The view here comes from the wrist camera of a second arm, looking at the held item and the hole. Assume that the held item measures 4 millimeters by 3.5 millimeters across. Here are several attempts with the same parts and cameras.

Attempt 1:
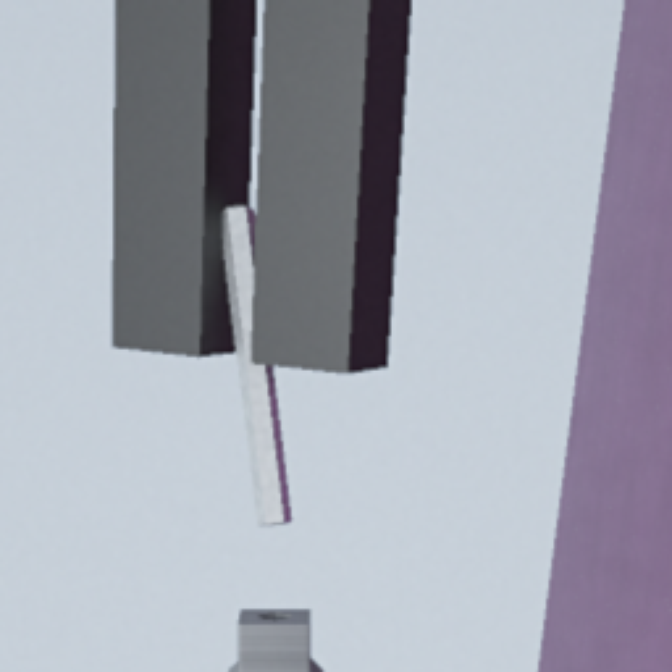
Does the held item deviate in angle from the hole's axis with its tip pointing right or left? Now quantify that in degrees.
right, 6.7°
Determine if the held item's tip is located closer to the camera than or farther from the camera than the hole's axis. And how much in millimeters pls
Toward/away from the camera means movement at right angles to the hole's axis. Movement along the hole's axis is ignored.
farther, 1.3 mm
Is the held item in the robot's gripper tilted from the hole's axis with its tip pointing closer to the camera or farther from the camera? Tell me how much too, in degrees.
closer, 9.8°
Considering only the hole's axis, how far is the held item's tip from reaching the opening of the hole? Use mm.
10.4 mm

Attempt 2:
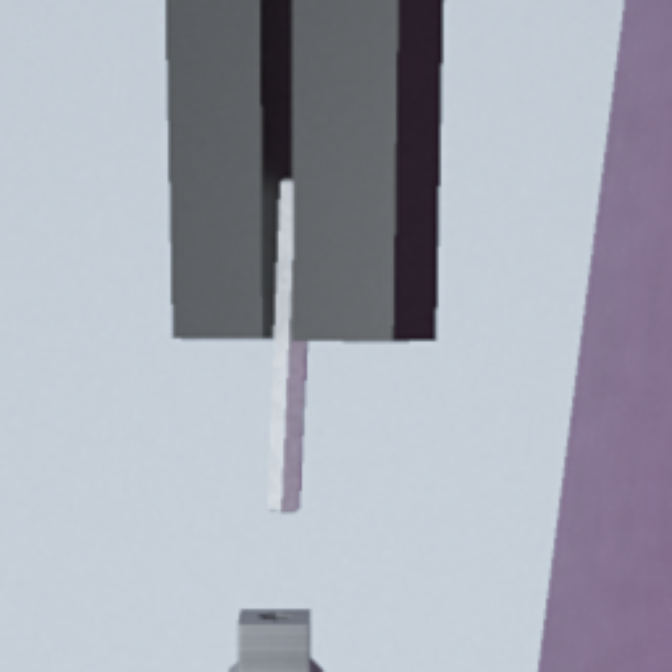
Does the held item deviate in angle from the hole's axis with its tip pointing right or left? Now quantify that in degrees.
left, 2.7°
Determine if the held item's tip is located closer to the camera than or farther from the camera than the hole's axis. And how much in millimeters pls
farther, 0.3 mm
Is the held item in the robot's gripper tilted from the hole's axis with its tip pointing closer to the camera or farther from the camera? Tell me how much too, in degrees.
farther, 1.0°
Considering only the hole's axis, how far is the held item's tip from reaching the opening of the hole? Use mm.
12.2 mm

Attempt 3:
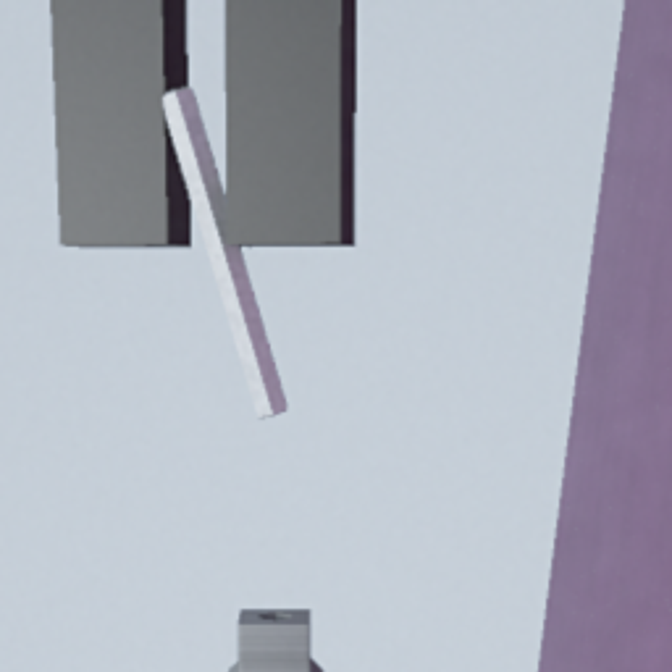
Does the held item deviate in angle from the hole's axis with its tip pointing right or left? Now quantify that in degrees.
right, 16.6°
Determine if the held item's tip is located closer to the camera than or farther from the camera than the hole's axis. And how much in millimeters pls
farther, 2.8 mm
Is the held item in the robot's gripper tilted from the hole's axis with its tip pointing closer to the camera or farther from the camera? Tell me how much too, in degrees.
farther, 3.6°
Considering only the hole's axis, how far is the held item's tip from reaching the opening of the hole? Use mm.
22.8 mm

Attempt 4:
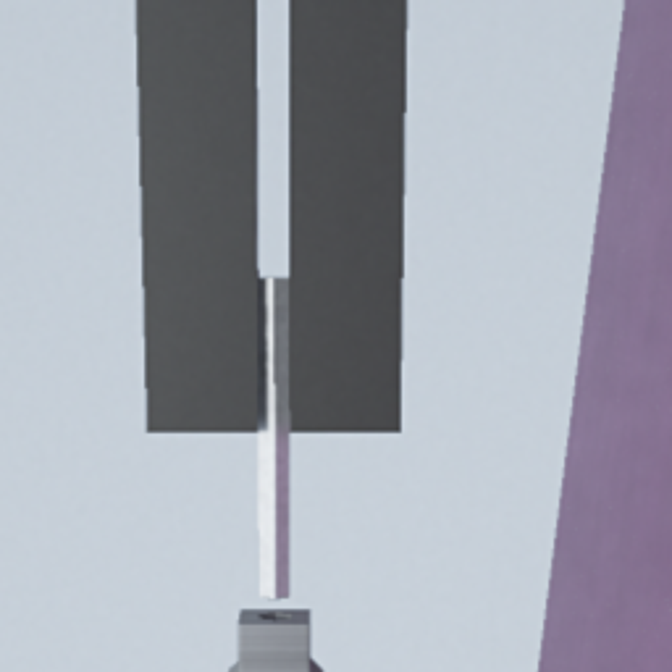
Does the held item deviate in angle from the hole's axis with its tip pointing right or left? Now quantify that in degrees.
0.0°
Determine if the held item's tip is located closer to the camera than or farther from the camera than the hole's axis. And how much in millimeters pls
0.0 mm
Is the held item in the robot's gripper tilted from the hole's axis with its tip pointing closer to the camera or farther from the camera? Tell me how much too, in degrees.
0.0°
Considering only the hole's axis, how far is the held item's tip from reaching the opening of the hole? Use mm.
2.3 mm

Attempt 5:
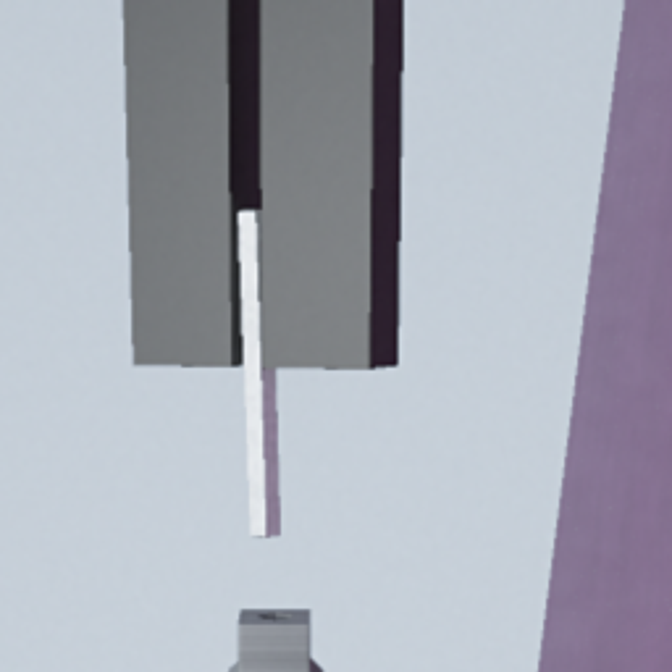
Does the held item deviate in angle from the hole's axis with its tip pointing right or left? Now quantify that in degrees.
right, 1.5°
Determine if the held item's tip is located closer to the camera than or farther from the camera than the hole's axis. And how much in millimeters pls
farther, 1.3 mm
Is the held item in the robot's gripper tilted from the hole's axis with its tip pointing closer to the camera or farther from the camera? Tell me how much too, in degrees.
farther, 0.9°
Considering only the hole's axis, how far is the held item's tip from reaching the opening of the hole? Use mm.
9.2 mm

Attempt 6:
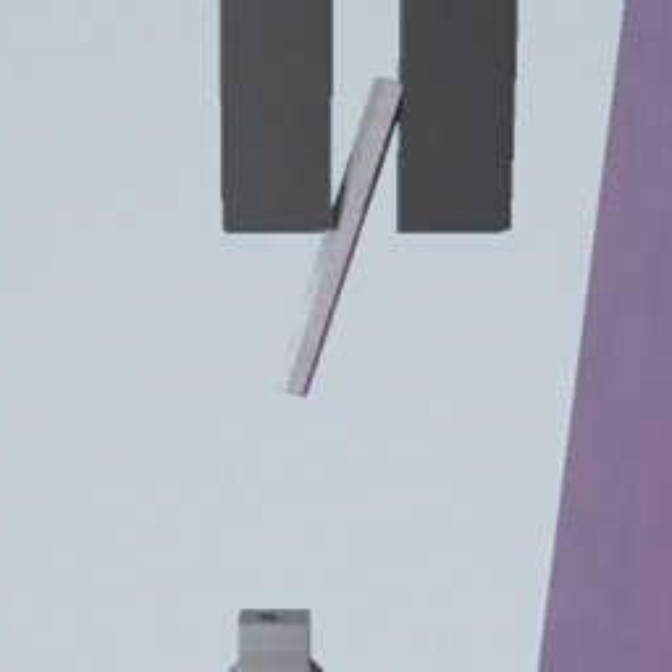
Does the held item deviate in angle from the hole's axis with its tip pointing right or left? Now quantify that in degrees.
left, 18.4°
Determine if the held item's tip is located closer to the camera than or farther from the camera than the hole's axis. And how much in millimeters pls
farther, 7.6 mm
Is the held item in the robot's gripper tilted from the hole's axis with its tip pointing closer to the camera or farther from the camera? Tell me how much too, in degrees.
farther, 0.8°
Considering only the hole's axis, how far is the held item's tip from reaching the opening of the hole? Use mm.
24.8 mm

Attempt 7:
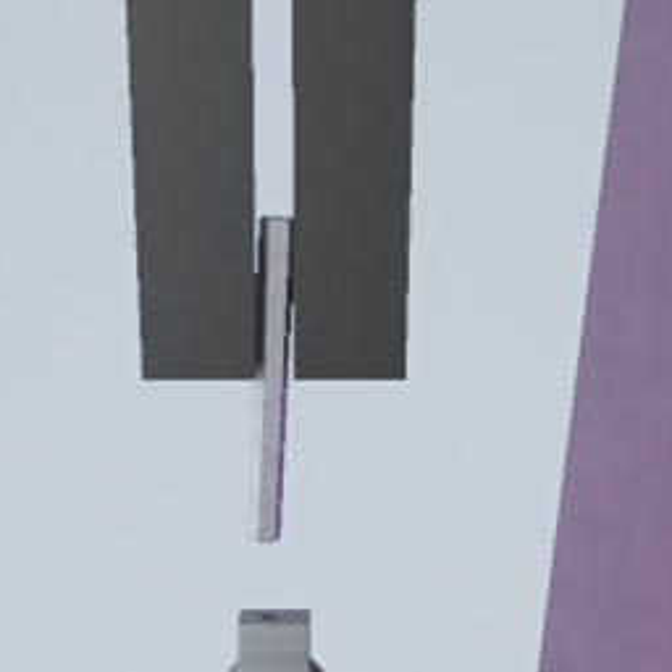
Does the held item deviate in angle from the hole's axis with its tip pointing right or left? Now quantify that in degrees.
left, 2.8°
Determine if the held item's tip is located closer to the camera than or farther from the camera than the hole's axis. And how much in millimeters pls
farther, 1.3 mm
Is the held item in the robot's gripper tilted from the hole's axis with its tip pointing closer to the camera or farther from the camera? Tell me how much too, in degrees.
farther, 8.4°
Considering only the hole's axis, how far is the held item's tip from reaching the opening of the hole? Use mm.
8.7 mm
